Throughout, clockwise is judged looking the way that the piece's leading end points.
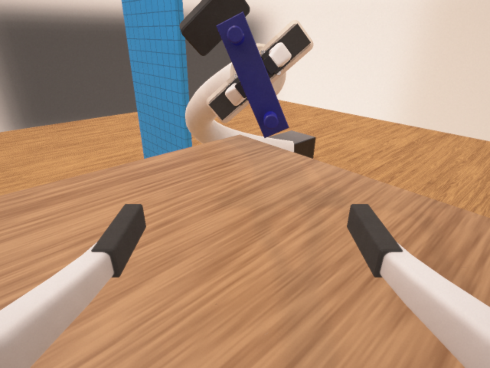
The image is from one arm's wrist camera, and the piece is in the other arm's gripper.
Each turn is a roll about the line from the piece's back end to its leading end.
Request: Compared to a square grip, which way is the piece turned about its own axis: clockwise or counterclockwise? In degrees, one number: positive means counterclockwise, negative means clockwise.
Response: 16
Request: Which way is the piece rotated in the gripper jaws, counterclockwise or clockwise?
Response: Counterclockwise
